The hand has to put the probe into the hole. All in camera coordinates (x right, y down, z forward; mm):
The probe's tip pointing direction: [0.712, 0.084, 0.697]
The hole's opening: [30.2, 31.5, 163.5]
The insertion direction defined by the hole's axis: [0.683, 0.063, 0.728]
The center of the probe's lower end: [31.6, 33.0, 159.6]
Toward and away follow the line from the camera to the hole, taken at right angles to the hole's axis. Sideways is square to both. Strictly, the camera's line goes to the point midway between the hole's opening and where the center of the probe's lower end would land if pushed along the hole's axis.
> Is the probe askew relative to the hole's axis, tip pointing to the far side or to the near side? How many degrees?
Near side, 2°

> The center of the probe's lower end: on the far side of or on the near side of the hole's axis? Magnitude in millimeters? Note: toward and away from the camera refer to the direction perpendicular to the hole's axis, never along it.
Near side, 3.2 mm

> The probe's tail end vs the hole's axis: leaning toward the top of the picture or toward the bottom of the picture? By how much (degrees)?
Up, 2°

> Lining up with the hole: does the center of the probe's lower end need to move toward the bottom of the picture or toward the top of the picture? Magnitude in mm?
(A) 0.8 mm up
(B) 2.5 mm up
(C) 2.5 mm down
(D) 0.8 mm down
B
